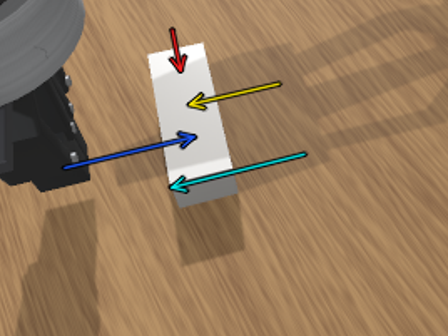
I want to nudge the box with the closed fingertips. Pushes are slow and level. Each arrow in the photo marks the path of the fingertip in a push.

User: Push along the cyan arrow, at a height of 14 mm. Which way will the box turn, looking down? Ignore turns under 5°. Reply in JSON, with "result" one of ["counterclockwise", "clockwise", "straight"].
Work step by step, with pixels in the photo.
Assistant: The push goes from [304, 154] to [171, 187].
In the photo, it goes mostly left.
The center of mass is at [191, 121].
The push's line passes below the center of mass.
Pushing left, below the center of mass, turns it clockwise.
Answer: {"result": "clockwise"}
